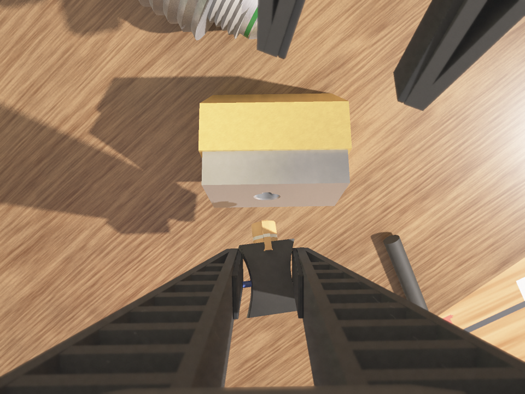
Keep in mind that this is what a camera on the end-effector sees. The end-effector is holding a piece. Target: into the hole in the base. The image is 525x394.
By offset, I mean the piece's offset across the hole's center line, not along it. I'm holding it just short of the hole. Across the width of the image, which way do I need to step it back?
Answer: To the right.
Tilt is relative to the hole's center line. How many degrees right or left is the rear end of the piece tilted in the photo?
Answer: 7° right.
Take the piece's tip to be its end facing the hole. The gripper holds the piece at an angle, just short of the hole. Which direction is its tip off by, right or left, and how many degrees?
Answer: Left, 7 degrees
